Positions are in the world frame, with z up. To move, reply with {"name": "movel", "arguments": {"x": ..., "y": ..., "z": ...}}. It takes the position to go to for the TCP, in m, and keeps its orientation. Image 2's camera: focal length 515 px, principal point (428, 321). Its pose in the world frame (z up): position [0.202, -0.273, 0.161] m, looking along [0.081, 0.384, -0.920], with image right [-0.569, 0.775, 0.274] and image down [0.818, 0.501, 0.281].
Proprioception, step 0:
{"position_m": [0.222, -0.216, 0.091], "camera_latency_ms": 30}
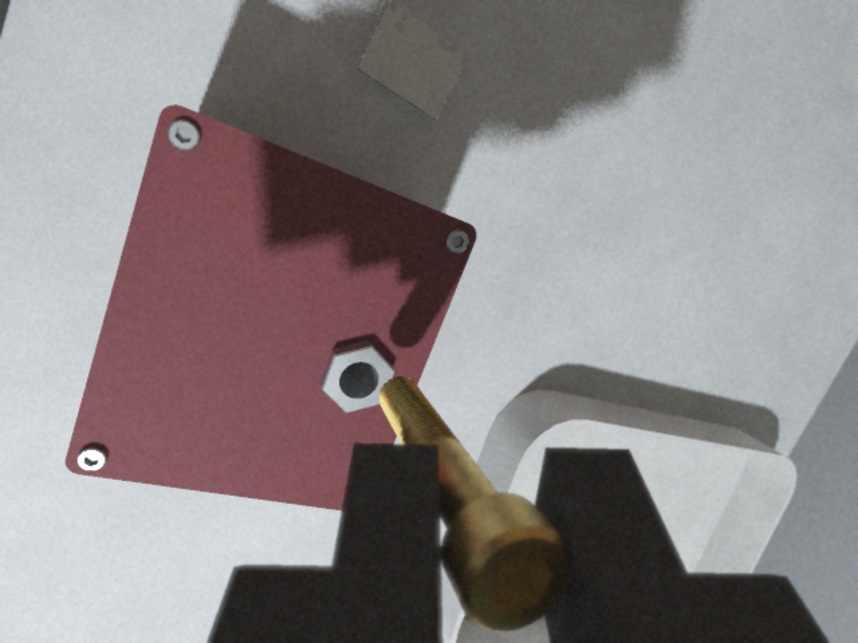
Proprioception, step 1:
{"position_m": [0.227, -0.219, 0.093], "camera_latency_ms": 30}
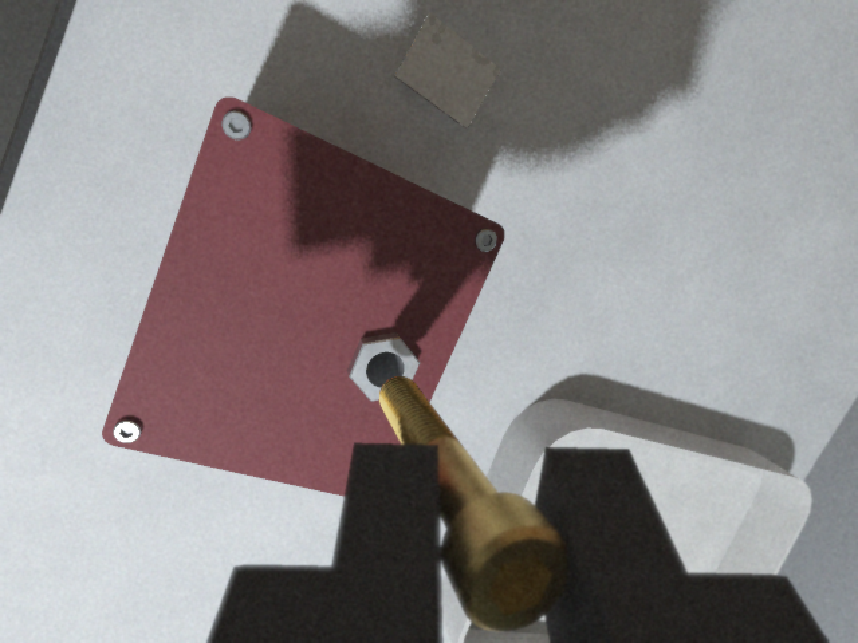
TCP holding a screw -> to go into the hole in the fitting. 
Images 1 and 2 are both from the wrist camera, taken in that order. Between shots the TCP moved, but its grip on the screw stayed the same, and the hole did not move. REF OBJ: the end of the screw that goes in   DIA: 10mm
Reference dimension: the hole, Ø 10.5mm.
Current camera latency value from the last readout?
30 ms
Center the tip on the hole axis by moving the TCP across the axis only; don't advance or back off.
{"name": "movel", "arguments": {"x": 0.227, "y": -0.219, "z": 0.093}}
